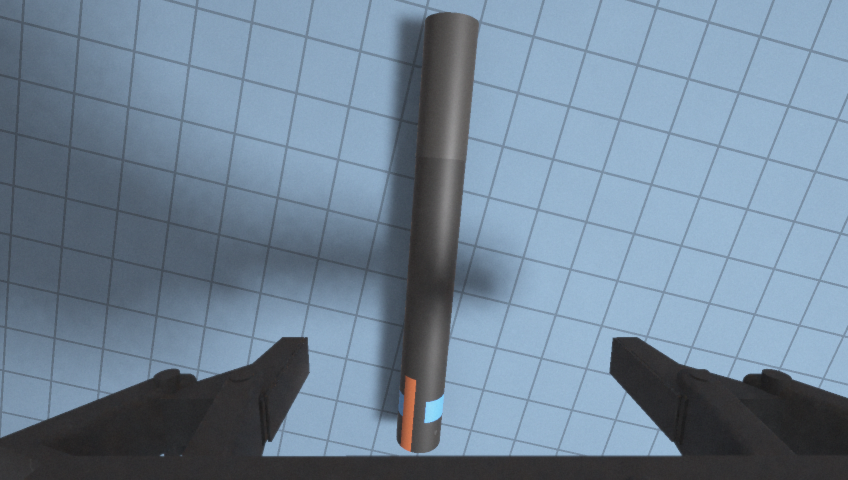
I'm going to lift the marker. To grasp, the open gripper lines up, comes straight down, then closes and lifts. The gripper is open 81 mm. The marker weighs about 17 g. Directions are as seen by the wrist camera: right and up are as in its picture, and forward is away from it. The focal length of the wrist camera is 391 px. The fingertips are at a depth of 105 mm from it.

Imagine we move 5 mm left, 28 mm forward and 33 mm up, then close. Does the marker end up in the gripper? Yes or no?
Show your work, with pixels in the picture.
Open fingertips: [319, 233] and [558, 233]
Their height above the table: 4 mm
Way in: clear.
The fingers overlap it by 12 mm from their tips.
Width at the pads: 16 mm
Once gripped, the pads press on it head-on.
Weight: about 17 g
Center of mass: [433, 249], 5 mm horizontally from the middle of where it's gripped
The pads can hold that.
Answer: Yes
